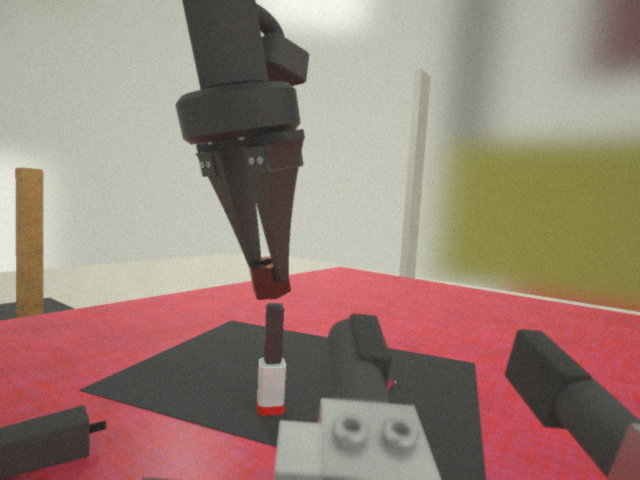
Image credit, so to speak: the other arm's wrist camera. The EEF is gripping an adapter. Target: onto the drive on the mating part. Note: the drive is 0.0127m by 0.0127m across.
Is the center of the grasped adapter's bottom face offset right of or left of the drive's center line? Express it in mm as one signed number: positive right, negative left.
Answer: -2.5
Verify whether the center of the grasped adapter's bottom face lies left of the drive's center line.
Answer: yes
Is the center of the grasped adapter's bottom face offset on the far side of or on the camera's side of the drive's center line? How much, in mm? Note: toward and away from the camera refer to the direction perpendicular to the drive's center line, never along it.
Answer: Hard to tell from this view: somewhere between 2.0 mm to the camera's side and 11.0 mm to the far side. A closer look or another angle would help.
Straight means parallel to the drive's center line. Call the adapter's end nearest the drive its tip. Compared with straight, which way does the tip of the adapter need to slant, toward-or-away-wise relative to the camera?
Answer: Toward the camera
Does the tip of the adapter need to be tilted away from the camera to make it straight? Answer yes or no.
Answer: no
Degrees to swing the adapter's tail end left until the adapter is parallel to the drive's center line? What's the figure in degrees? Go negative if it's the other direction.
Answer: -12.1
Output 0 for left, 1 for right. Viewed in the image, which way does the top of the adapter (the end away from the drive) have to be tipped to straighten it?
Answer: 1
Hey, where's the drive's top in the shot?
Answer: (275, 304)
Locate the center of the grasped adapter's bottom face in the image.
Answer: (272, 292)
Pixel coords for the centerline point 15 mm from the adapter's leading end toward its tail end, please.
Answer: (269, 273)
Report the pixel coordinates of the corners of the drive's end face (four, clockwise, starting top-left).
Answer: (267, 302), (281, 302), (283, 306), (268, 306)
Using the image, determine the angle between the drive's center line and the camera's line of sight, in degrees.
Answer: 75.6
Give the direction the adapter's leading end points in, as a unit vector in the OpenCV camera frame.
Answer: [0.13, 0.95, 0.27]
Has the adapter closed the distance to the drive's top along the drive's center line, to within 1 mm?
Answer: no
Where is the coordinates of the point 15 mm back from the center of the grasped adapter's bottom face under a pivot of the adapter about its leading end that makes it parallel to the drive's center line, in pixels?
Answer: (273, 272)
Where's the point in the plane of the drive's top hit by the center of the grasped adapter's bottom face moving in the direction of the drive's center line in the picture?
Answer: (271, 304)
